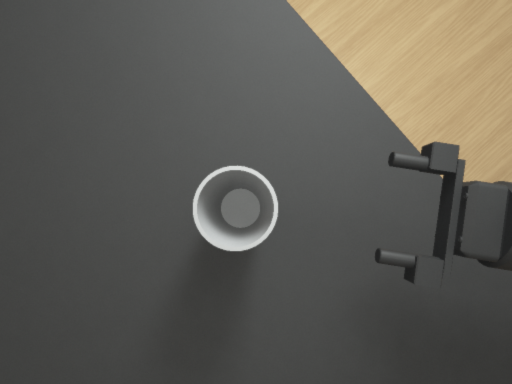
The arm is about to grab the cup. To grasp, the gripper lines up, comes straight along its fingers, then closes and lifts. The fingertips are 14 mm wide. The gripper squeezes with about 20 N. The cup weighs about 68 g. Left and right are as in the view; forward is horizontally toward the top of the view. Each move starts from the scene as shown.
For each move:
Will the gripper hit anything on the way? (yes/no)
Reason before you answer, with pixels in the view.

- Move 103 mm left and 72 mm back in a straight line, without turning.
Path of the gripper's tip: [384, 206] to [259, 295]
Height above the table: 118 mm to 118 mm
Nothing is in the way.
Answer: no

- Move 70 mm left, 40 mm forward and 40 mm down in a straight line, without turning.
Path of the gripper's tip: [384, 206] to [293, 163]
Height above the table: 118 mm to 78 mm
Nothing is in the way.
Answer: no
